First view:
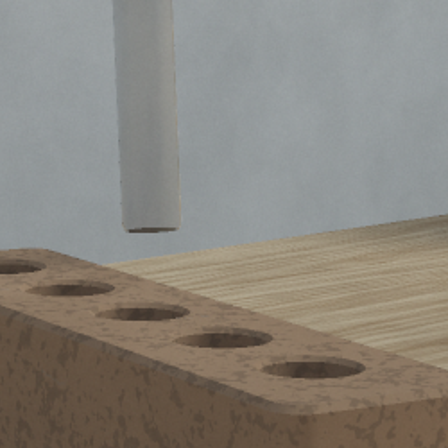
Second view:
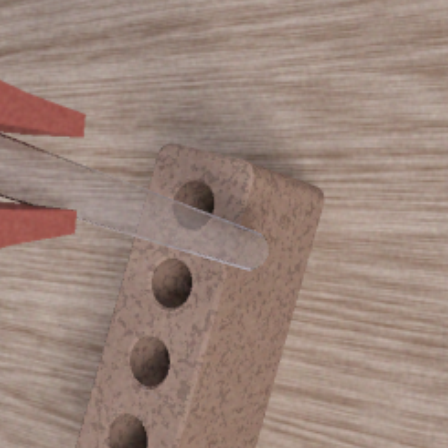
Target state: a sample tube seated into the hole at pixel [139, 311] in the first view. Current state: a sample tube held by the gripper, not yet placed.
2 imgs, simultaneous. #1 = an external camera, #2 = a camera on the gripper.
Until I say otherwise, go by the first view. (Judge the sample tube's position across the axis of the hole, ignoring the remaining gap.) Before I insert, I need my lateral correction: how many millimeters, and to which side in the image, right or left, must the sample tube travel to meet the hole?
1.6 mm, left
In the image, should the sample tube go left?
Yes
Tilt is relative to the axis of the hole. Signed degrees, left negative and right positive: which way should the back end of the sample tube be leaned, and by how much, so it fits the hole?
+3°
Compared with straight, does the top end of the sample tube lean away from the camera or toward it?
away
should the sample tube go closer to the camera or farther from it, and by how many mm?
closer to the camera, 39.1 mm
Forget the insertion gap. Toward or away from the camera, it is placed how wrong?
Too far away from the camera
